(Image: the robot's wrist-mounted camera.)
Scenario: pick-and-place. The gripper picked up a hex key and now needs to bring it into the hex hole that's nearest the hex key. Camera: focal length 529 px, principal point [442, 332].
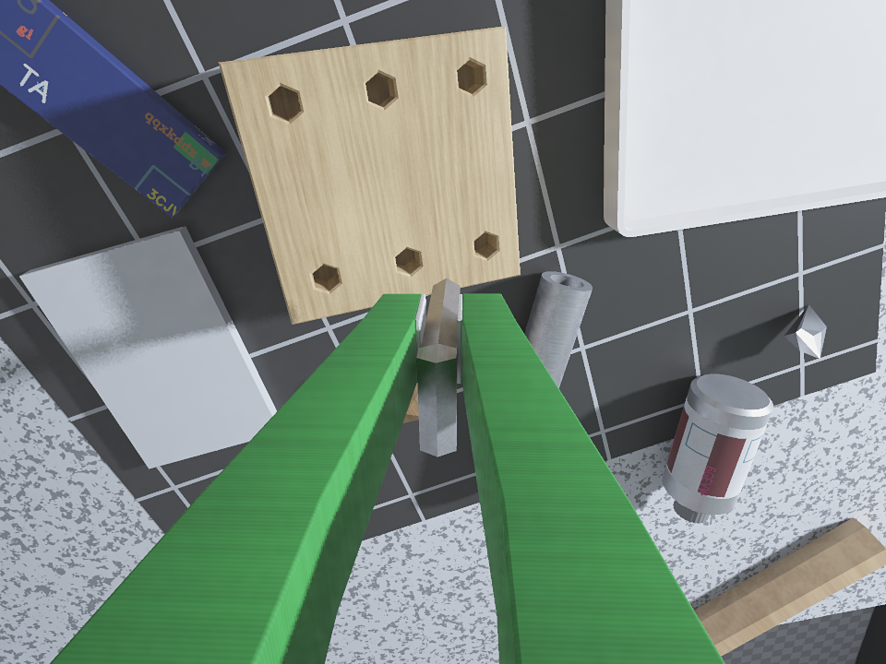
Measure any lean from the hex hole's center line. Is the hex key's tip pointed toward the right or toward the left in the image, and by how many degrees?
Toward the right, 18°

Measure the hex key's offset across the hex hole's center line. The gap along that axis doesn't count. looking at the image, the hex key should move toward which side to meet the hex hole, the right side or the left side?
the left side

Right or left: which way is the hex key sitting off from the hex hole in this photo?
right

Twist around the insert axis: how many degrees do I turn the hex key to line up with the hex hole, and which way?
7°, counterclockwise

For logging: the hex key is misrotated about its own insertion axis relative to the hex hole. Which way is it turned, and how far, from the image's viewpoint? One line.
clockwise 7 degrees

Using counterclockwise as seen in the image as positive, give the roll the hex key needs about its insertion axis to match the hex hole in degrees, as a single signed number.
7

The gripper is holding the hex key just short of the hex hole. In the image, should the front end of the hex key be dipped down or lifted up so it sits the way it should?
up
